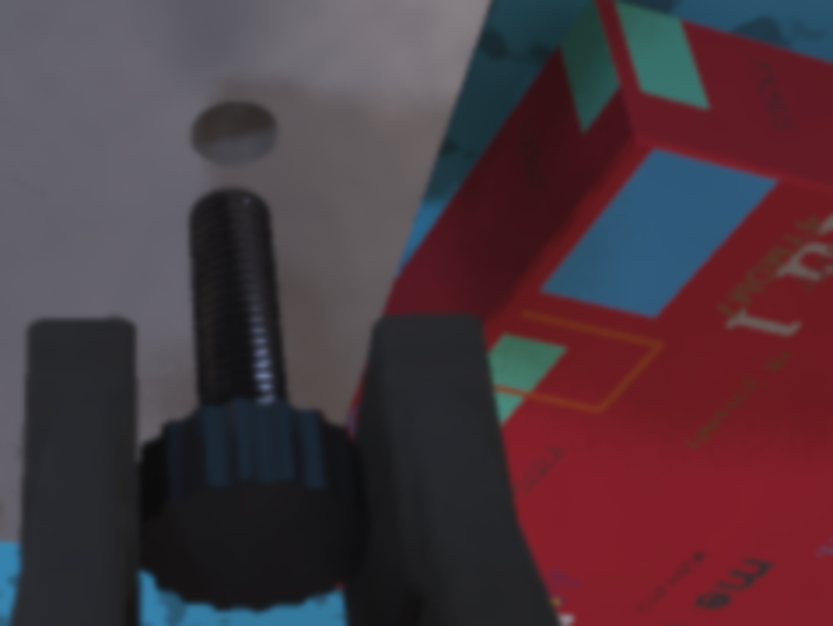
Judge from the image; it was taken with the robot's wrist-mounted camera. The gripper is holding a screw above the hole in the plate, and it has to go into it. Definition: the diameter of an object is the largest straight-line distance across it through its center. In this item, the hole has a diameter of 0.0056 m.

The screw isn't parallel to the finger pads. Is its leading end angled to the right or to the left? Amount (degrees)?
0 degrees
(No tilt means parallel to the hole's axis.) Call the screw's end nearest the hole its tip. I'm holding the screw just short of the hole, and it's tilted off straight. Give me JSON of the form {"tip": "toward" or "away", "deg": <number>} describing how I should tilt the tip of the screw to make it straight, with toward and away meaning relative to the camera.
{"tip": "toward", "deg": 2}
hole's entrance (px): (234,134)
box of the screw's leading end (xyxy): [188, 185, 269, 243]
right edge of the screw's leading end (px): (269,211)
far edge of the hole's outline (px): (236,166)
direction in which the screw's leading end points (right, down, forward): [0.00, -0.76, 0.65]
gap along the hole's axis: 7.3 mm
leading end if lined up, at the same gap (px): (240,219)
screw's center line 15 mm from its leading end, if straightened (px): (242,416)
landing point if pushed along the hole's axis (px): (223,130)
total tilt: 2 degrees
